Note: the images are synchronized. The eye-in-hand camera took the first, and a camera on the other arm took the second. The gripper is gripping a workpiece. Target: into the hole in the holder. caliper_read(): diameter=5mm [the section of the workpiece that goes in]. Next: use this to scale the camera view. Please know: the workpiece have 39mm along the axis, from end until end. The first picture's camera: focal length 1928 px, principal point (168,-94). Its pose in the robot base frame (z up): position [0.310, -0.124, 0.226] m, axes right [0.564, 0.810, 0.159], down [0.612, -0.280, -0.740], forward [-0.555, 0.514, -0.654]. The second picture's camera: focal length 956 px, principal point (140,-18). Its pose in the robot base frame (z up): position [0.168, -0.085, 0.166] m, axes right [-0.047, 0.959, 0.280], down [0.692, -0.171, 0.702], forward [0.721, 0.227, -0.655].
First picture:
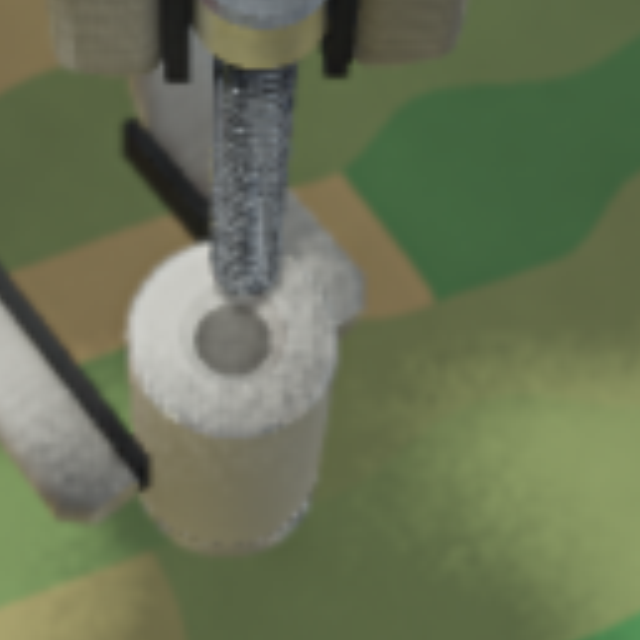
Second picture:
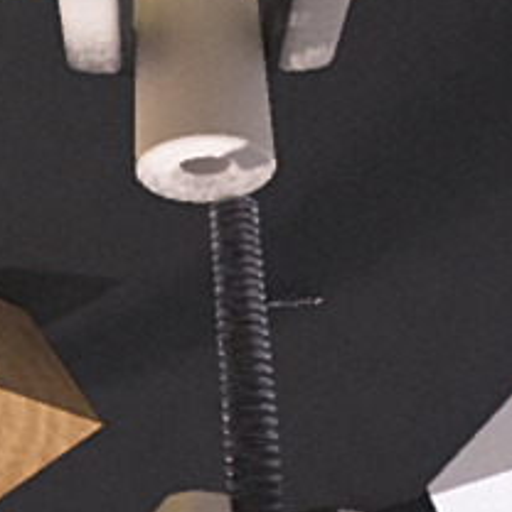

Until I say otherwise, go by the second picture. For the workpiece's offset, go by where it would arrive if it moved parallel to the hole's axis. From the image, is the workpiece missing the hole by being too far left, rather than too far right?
No
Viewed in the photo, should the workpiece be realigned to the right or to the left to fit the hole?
Left
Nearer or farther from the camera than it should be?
nearer
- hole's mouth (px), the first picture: (232,334)
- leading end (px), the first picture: (244,266)
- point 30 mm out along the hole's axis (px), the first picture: (243,132)
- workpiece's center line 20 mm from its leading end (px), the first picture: (252,129)
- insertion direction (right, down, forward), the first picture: [0.01, 0.58, 0.82]
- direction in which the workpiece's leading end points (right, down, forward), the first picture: [0.01, 0.58, 0.82]
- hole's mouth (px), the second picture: (205,172)
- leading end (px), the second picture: (233,203)
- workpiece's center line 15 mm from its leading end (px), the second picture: (245,352)
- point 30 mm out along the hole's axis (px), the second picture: (224,481)
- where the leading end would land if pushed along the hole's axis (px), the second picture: (230,163)
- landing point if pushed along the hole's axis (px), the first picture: (242,293)
